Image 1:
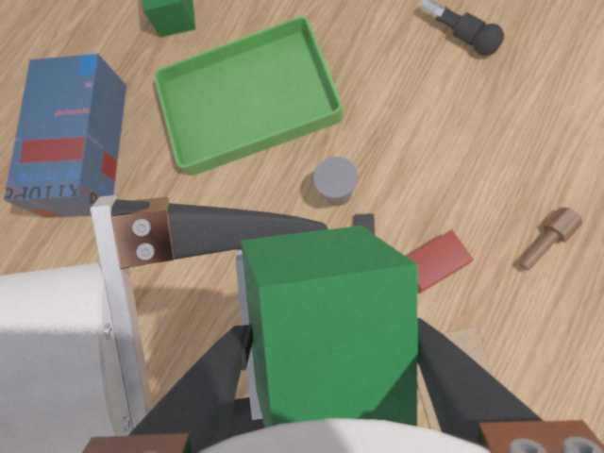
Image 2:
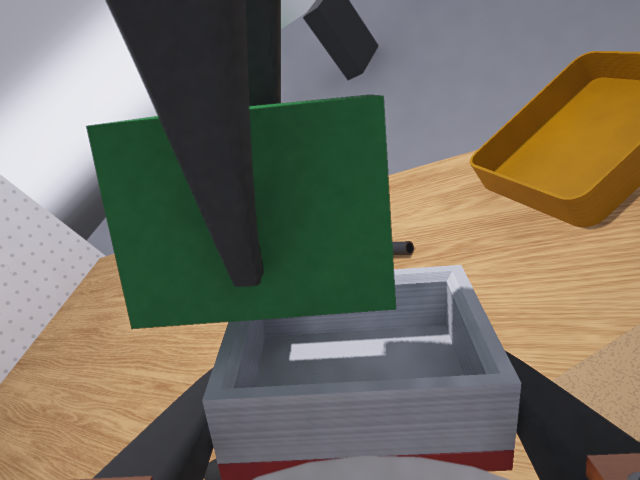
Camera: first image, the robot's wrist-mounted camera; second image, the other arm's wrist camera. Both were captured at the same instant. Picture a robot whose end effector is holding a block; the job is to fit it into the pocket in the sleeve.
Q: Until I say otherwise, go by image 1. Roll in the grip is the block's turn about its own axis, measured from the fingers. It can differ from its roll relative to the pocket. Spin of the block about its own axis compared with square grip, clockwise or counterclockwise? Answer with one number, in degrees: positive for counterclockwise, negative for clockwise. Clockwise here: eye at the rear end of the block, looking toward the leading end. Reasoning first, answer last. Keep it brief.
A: Across its leading end, its midline runs from (248, 319) to (363, 300)
Square in the fingers, that would run from (248, 318) to (363, 300)
So it's rolled about 0°
Final answer: 0
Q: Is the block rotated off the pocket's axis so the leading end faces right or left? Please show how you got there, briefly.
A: Leading end at (307, 309)
30 mm back along its center line: (334, 356)
If it were straight, that would be at (318, 360)
The difference has a component of 16.6 px right
At about 3.86 px/mm, that's 16.6 / 3.86 = 4.3 mm
Its rear end leans asin(4.3 / 30) = 8° that way, so its leading end points left
Final answer: Left
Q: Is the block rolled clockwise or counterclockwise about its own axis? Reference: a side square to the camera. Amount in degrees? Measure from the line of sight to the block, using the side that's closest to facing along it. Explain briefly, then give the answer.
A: Across its leading end, its midline runs from (248, 319) to (363, 300)
Square to the camera, that would run from (256, 340) to (357, 279)
So it's rolled about 24° clockwise
Final answer: Clockwise, 24°
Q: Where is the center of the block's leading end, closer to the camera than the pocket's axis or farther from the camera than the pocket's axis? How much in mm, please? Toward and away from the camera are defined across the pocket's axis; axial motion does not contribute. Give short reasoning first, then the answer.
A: Image 1: leading end at (307, 309), pocket at (312, 337)
Image 2: leading end at (273, 283), pocket at (353, 321)
Let g be the gap along the axis, d the offset away from image 1's camera, and s the offset to the right in image 1
s ≈ 0.3 mm
In image 1 it looks -9.0 mm out along the axis: 0.49 g + 0.87 d = -9.0
In image 2 it looks 9.6 mm out along the axis: 0.83 g + 0.08 d + 0.56 s = 9.6
Solving: g = 13.1 mm, d = -17.7 mm
Final answer: Closer, 17.7 mm
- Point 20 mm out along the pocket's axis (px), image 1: (319, 369)
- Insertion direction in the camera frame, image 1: [-0.09, -0.26, 0.96]
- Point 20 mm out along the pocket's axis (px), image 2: (348, 246)
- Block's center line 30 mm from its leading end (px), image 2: (256, 150)
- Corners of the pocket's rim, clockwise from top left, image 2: (257, 287), (446, 274), (487, 367), (231, 381)
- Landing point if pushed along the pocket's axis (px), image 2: (280, 330)
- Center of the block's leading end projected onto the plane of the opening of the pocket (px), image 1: (303, 293)
